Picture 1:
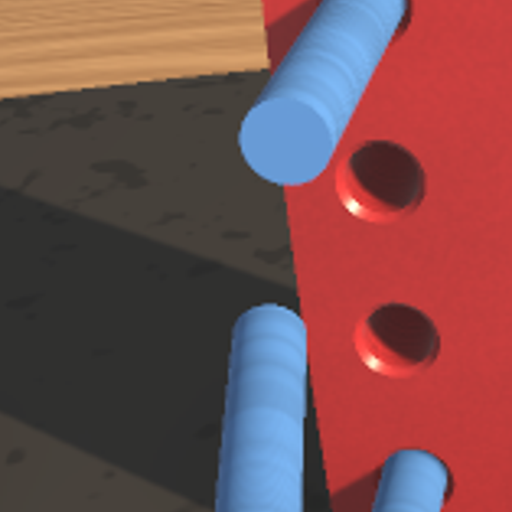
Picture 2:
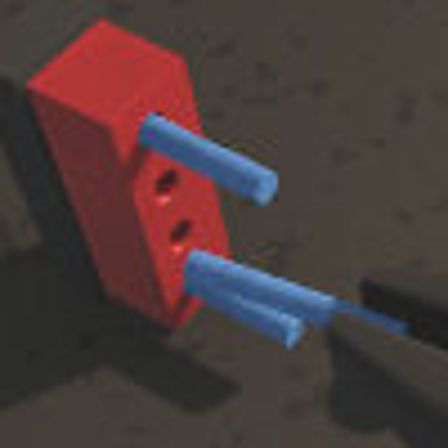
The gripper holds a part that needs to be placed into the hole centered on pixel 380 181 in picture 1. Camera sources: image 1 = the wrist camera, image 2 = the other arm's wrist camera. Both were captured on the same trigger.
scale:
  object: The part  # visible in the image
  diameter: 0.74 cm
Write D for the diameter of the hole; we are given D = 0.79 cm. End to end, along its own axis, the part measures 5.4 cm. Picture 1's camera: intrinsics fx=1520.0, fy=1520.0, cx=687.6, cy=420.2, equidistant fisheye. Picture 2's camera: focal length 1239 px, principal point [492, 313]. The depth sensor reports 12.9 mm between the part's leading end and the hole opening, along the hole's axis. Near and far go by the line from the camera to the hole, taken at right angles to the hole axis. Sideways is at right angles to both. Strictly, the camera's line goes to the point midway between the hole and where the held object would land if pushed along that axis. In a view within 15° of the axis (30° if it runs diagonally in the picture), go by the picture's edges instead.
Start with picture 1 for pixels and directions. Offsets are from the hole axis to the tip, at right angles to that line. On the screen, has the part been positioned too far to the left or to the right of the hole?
It has been positioned too far to the left.
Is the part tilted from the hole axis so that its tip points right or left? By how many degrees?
left, 11 degrees
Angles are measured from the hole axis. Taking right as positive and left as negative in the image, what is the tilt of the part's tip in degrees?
-11°
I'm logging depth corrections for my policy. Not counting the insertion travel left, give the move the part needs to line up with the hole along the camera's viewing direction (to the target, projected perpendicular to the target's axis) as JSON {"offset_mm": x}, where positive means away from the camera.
{"offset_mm": -14.0}
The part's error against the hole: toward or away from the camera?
Away
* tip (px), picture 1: [269, 336]
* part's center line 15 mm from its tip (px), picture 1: [263, 428]
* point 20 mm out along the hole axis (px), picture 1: [341, 277]
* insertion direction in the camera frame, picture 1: [0.00, -0.56, 0.83]
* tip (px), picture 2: [191, 263]
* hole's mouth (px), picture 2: [167, 186]
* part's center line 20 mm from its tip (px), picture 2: [267, 291]
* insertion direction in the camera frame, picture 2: [-0.86, -0.43, 0.27]
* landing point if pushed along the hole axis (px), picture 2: [148, 241]
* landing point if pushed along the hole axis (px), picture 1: [297, 273]
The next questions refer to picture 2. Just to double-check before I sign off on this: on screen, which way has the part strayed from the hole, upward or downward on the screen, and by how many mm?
Downward, 13.9 mm
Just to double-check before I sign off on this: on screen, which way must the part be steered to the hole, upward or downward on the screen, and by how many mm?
Upward, 13.9 mm
